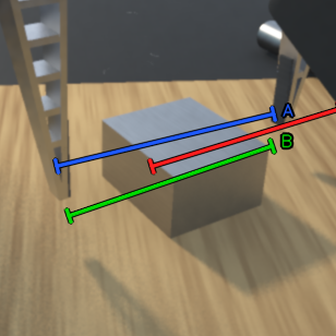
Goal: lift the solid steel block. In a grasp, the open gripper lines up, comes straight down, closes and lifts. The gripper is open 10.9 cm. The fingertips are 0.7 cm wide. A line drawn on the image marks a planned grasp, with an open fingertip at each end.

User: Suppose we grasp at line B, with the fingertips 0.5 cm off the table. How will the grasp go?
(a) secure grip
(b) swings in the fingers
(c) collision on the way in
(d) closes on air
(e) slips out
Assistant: a
